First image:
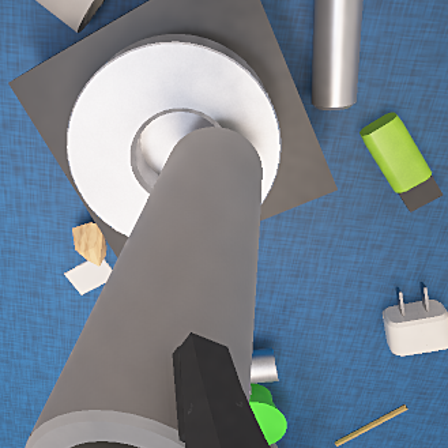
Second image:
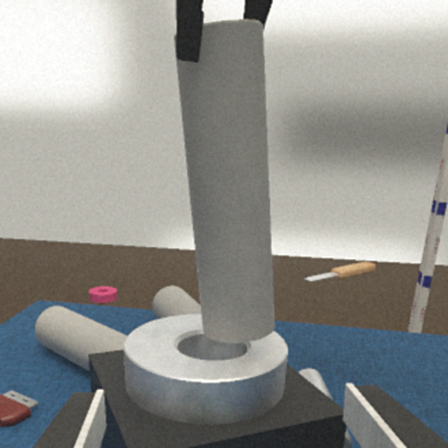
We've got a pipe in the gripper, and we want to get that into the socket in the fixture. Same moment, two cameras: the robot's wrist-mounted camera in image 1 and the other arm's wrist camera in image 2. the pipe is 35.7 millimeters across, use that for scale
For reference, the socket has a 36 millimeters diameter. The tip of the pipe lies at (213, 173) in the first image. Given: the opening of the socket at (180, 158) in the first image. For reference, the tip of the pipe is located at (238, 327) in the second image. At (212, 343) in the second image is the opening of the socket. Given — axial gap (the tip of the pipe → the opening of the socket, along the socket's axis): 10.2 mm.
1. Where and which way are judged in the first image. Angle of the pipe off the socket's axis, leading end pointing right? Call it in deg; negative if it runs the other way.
6
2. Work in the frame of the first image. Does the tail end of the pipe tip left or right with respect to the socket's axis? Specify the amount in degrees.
left, 6°
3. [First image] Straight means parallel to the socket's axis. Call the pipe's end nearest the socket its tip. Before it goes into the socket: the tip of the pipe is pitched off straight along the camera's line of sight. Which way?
Toward the lens
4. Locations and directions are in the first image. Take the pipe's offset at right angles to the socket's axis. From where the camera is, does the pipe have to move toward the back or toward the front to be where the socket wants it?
front
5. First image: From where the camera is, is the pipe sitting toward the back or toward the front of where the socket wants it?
back
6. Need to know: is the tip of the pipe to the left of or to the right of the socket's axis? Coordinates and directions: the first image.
right
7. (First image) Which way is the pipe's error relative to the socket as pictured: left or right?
Right
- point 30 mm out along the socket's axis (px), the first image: (175, 188)
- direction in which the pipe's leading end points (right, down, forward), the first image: [0.23, -0.47, 0.85]
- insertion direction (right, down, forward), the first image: [0.12, -0.45, 0.88]
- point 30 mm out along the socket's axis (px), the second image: (214, 287)
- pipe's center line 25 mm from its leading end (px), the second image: (235, 280)
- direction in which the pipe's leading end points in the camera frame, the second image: [0.10, 0.92, 0.38]
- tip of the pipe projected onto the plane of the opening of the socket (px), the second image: (237, 346)
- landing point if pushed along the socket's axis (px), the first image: (213, 163)
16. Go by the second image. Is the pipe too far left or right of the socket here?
right
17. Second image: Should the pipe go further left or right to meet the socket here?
left
